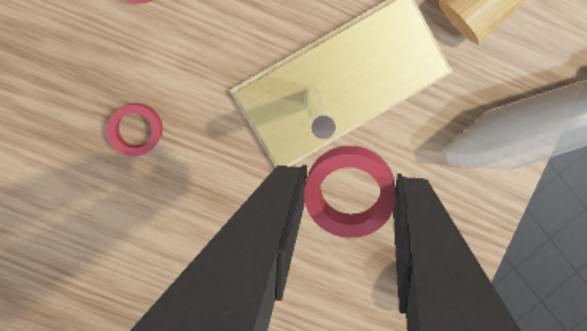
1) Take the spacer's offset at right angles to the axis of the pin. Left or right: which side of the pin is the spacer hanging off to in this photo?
right

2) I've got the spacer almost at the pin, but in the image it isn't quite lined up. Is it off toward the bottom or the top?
bottom

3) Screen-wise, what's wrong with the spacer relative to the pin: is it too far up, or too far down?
It's too far down on the screen.

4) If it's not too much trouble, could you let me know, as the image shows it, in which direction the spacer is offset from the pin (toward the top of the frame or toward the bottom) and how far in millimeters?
Toward the bottom of the frame, 4.9 mm

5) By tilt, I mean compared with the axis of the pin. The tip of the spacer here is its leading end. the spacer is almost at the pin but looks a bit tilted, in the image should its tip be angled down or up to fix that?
its tip should be angled down.

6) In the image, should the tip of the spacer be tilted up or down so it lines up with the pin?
down

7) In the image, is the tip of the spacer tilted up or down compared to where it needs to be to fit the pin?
up

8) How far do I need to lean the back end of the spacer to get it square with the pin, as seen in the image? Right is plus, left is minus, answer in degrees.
8.6°

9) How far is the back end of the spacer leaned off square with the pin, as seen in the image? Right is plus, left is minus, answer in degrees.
-8.6°

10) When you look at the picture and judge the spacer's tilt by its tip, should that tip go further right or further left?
The tip should go further left.
